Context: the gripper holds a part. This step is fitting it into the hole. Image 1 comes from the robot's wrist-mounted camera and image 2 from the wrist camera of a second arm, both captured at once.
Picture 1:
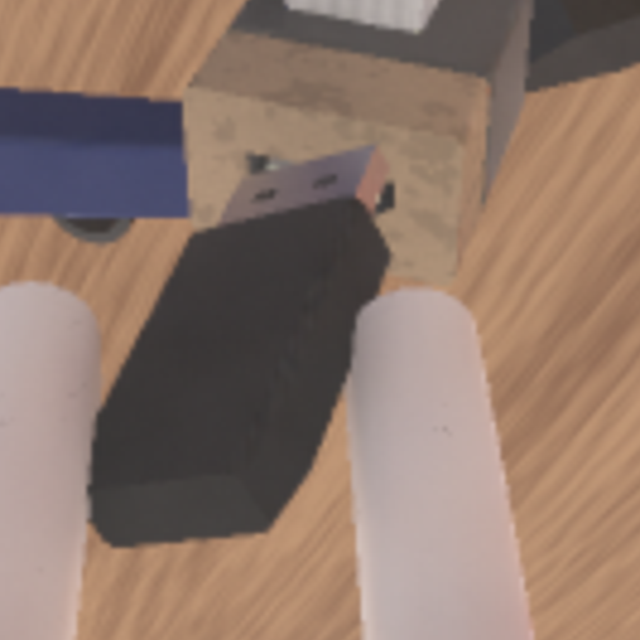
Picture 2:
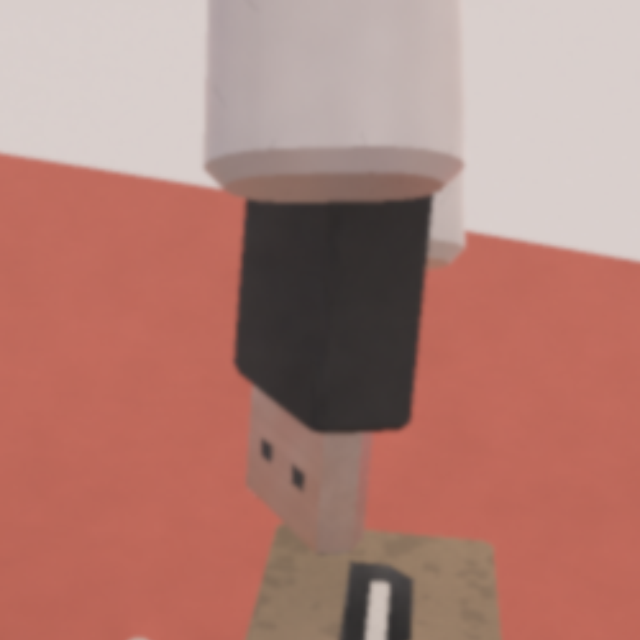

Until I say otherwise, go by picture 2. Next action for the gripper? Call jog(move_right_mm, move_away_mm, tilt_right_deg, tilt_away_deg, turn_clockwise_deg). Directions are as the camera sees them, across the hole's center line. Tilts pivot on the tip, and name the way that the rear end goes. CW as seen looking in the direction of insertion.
jog(5.6, -2.0, 0, -3, 27)
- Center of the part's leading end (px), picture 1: (319, 179)
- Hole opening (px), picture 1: (319, 188)
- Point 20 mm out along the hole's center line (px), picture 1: (243, 329)
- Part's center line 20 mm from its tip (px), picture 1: (251, 331)
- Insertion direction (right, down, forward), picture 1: [0.36, -0.59, 0.72]
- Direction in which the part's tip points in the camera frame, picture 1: [0.31, -0.60, 0.74]
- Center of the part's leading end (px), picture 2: (307, 518)
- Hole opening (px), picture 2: (378, 606)
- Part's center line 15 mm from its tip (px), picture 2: (323, 315)
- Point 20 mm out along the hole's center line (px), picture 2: (403, 341)
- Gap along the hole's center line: 6 mm
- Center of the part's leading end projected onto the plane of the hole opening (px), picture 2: (302, 587)
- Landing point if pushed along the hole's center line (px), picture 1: (338, 143)
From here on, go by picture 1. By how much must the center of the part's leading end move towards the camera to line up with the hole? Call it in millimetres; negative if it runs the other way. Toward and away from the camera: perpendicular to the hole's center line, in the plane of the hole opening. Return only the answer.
-6
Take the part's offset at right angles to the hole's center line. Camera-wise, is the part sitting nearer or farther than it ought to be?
nearer
